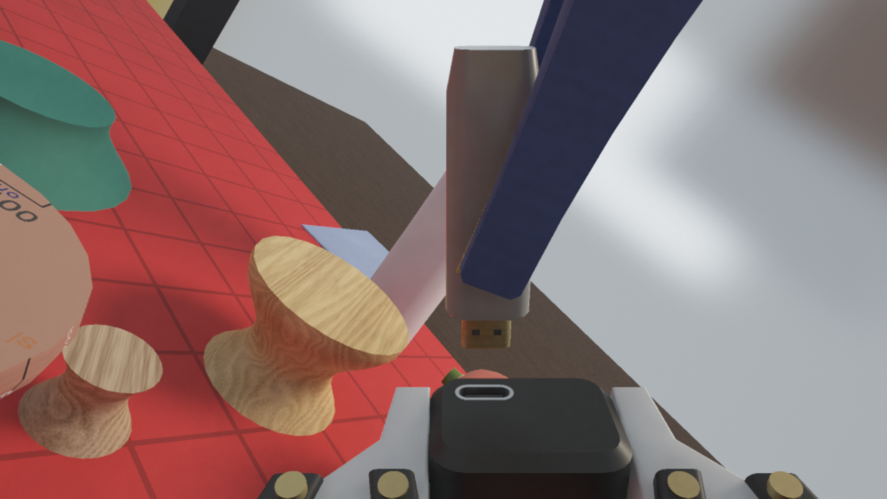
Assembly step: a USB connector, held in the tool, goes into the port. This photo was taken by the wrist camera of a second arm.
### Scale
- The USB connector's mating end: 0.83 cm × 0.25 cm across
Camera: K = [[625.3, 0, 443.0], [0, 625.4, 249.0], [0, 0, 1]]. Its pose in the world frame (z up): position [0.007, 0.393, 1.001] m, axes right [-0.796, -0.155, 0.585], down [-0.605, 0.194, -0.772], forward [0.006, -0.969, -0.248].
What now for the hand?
It's lined up and straight, so slide it straight in.
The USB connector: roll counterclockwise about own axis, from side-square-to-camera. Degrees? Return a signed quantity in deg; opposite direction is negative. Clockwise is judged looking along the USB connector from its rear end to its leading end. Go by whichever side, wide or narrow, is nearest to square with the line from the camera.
4
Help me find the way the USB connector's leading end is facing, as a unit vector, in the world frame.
[-0.56, -0.19, -0.81]
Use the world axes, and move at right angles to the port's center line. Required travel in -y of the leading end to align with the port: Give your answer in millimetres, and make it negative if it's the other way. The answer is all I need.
0.0
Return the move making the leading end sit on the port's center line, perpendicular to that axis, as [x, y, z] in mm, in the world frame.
[0.0, 0.0, 0.0]
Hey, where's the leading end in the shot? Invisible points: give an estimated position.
(485, 345)
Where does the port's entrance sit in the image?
(484, 392)
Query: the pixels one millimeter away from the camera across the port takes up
3.4
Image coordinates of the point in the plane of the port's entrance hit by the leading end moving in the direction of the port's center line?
(484, 392)
